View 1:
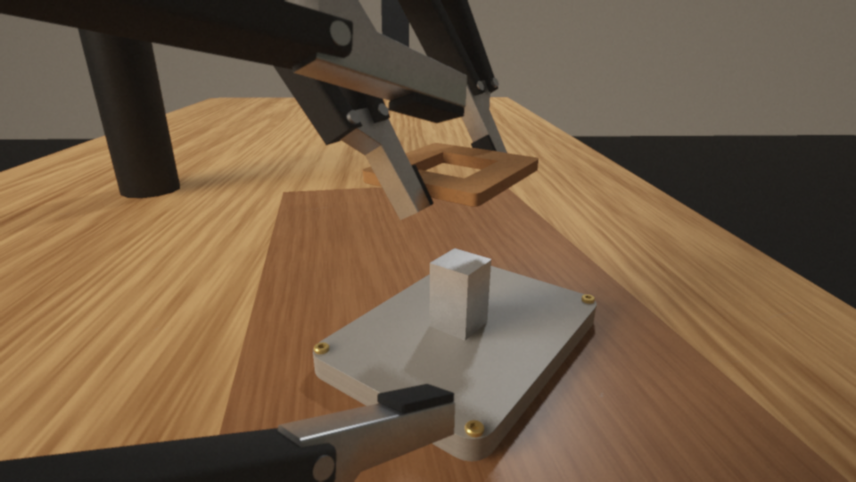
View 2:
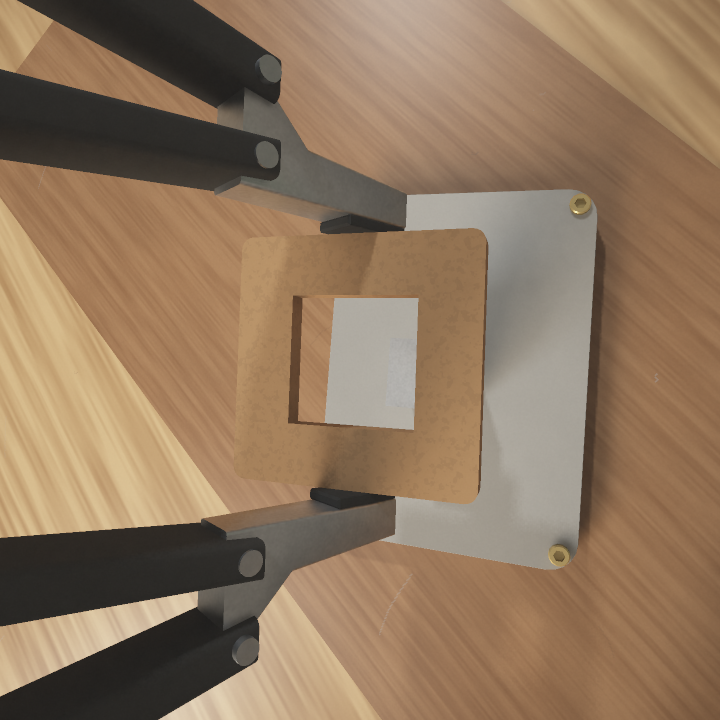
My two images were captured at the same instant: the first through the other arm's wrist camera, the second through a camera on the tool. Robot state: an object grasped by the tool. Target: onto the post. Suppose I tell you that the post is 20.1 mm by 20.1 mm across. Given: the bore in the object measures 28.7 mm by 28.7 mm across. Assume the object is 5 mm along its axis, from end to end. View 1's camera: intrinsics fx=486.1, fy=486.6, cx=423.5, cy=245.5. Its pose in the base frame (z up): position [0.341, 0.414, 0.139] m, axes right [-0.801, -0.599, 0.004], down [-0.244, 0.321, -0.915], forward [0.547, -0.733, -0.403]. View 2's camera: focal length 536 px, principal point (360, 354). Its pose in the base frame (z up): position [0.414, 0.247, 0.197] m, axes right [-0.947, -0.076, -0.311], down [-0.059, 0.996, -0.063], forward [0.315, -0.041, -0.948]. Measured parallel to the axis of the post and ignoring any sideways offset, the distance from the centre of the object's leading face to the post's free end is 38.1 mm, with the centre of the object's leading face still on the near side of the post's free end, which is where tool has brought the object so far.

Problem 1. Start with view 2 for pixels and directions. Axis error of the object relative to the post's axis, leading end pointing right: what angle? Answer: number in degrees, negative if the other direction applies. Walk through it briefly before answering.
Leading end at (358, 361)
10 mm back along its center line: (343, 361)
If it were straight, that would be at (343, 359)
The difference has a component of 0.2 px left
At about 4.53 px/mm, that's 0.2 / 4.53 = 0.0 mm
Its tail end leans asin(0.0 / 10) = 0° that way
Final answer: 0
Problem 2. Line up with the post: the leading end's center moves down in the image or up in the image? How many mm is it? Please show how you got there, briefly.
Leading end at (358, 361), post at (421, 374)
Gap along the axis ≈ 38.1 mm
Pushed straight on, it lands at (399, 368)
Its miss has a component of 6.2 px up in the image
Scale that way ≈ 3.44 px/mm
Offset = 6.2 / 3.44 = 1.8 mm
Final answer: 1.8 mm down
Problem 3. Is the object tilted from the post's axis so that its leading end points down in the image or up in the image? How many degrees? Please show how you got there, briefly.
Leading end at (358, 361)
10 mm back along its center line: (343, 361)
If it were straight, that would be at (343, 359)
The difference has a component of 1.8 px down in the image
At about 4.81 px/mm, that's 1.8 / 4.81 = 0.4 mm
Its tail end leans asin(0.4 / 10) = 2° that way, so its leading end points up in the image
Final answer: 2° up
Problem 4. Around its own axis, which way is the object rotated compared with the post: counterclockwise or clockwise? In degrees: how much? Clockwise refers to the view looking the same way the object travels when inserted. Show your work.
Across its leading end, its midline runs from (354, 485) to (363, 238)
Matched to the post, that would run from (350, 485) to (366, 238)
So it's rolled about 2° counterclockwise
Final answer: 2° counterclockwise
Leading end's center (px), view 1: (452, 175)
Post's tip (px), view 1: (460, 261)
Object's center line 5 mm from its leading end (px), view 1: (452, 164)
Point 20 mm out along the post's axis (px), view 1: (462, 219)
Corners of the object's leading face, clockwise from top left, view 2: (254, 242), (489, 233), (480, 499), (244, 473)
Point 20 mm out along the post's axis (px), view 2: (405, 371)
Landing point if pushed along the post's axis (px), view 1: (450, 256)
